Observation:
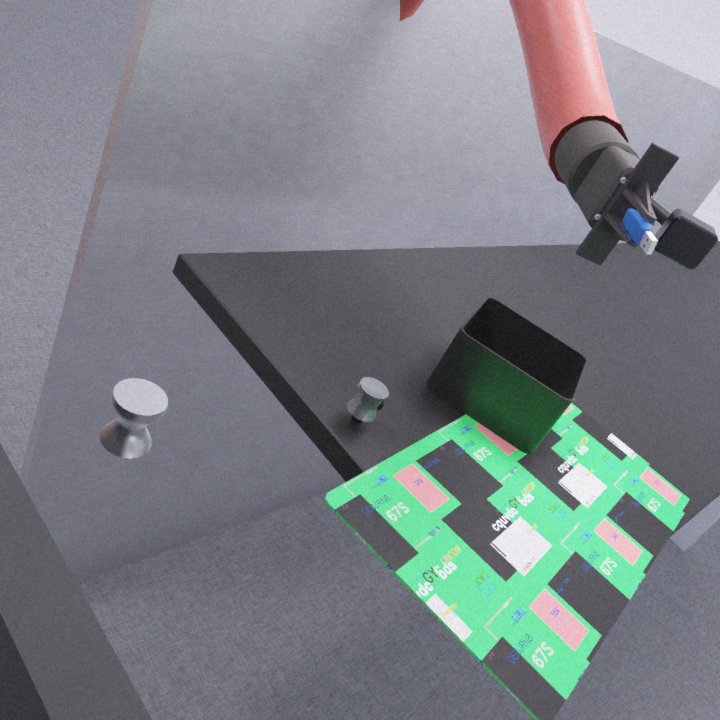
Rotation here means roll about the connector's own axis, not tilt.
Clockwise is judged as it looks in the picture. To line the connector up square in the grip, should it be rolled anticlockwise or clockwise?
clockwise

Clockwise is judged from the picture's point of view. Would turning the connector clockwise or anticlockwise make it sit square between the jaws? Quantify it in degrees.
19.5° clockwise

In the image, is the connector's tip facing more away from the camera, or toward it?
toward

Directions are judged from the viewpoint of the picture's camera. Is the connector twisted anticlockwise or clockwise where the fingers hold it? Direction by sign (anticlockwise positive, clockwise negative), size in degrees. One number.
19.5
